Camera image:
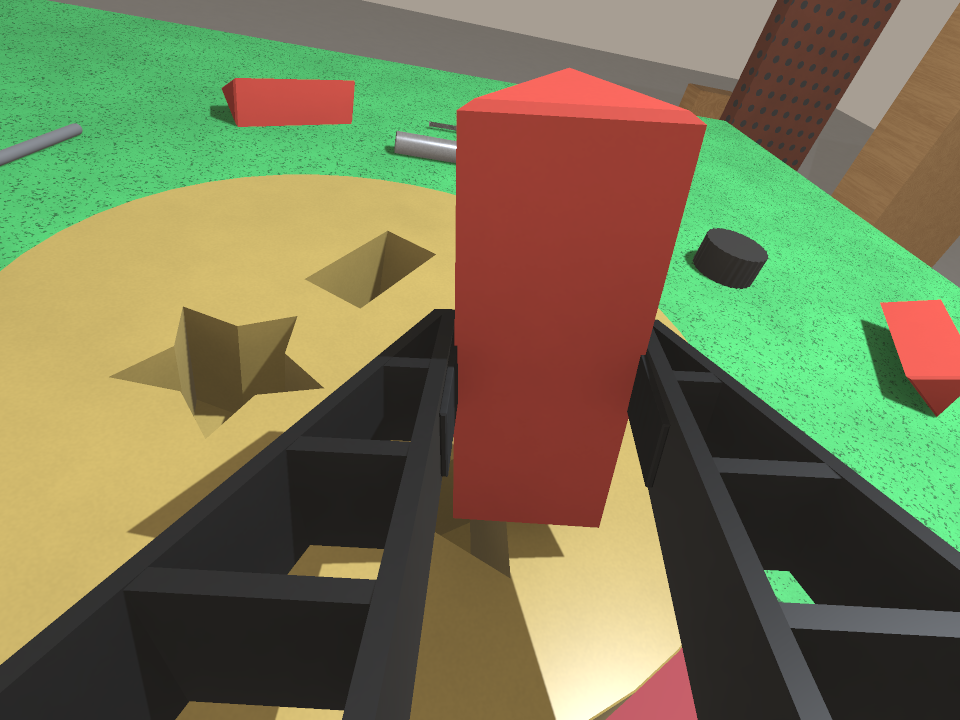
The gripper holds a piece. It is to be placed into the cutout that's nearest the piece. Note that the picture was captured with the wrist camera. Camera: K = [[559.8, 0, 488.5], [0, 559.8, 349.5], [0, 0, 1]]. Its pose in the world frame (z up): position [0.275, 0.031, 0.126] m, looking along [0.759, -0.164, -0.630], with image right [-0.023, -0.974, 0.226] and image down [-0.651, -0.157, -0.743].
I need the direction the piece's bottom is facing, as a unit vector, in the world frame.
[-0.06, -0.18, -0.98]
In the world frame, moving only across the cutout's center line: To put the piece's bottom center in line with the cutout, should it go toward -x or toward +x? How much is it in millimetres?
+x, 0.3 mm
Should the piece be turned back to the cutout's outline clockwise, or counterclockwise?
clockwise
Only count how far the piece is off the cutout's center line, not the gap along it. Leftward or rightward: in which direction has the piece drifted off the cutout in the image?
Rightward
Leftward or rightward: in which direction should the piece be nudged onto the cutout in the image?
Leftward
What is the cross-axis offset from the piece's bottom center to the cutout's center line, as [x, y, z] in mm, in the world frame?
[0.3, 13.5, 0.0]
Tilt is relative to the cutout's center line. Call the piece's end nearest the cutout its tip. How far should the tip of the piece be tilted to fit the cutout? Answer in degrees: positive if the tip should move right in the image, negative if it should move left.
-11.0°
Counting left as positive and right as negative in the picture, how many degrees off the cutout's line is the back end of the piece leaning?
11.0°
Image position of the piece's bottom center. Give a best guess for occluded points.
(525, 492)
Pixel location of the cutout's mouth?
(460, 499)
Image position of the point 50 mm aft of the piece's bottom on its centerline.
(550, 300)
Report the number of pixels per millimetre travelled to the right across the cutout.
4.5
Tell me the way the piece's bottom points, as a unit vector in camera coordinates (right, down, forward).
[-0.04, 0.80, 0.60]
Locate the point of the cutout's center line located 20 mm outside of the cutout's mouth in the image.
(479, 441)
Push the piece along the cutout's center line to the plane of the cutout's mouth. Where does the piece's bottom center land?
(518, 507)
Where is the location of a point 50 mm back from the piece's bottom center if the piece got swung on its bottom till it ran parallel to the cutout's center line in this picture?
(606, 316)
